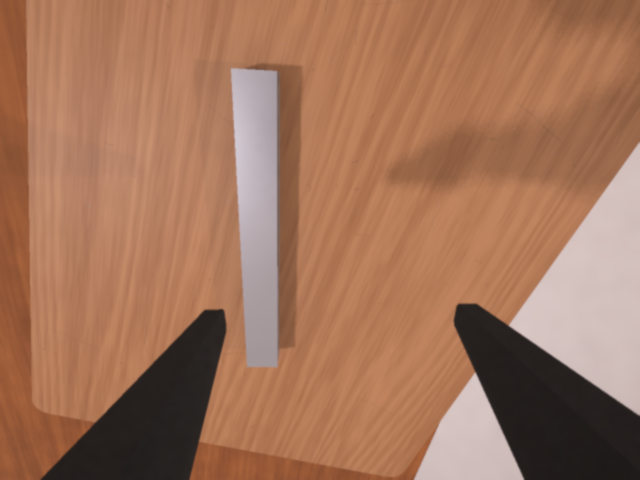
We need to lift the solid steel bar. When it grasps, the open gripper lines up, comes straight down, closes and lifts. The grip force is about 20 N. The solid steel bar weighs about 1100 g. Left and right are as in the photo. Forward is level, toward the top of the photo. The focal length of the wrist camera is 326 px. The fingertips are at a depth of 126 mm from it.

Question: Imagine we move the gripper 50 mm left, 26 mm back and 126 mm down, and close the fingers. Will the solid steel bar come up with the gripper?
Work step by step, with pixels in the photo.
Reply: Open fingertips: (202, 243) and (318, 241)
Their height above the table: 14 mm
Way in: clear.
The fingers overlap it by 9 mm from their tips.
Width at the pads: 27 mm
Once gripped, the pads press on it head-on.
Weight: about 1100 g
Center of mass: (261, 241), 1 mm horizontally from the middle of where it's gripped
The pads can hold that.
Answer: Yes.

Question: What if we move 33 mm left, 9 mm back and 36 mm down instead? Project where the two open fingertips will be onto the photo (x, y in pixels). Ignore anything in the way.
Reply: (177, 288) and (356, 284)

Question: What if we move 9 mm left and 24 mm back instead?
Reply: (210, 366) and (423, 360)

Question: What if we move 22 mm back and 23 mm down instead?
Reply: (242, 325) and (427, 321)

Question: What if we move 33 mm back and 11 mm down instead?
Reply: (239, 362) and (433, 357)
